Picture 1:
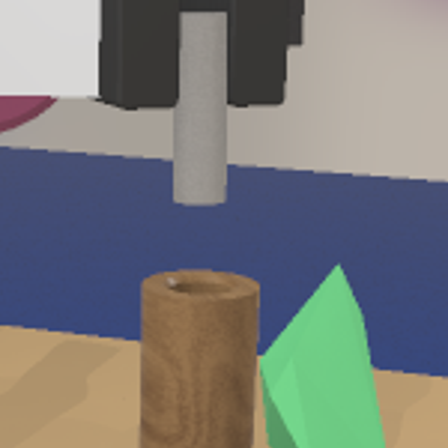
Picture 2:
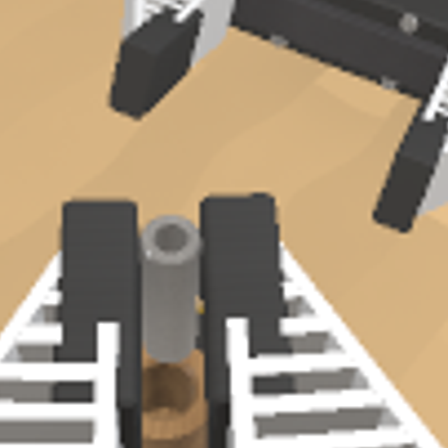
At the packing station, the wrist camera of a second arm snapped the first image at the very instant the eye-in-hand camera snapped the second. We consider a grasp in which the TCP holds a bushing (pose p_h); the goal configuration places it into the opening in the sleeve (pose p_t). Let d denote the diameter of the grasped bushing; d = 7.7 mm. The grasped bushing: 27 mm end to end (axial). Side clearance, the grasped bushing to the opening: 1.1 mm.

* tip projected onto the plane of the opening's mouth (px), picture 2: (170, 381)
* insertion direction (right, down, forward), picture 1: [-0.03, 0.96, 0.28]
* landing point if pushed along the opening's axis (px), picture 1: (197, 287)
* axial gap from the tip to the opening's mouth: 13.1 mm
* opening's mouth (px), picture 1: (201, 284)
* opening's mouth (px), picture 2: (162, 388)
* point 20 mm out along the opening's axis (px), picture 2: (160, 323)
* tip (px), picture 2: (169, 340)
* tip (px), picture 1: (199, 200)
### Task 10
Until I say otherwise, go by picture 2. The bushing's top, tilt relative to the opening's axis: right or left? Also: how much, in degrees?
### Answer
1 degree right
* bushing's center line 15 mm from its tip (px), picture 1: (199, 96)
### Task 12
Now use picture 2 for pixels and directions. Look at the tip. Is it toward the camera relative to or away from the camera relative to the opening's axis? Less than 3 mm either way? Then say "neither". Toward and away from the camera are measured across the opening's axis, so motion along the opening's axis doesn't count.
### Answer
neither
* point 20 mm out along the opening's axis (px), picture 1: (205, 151)
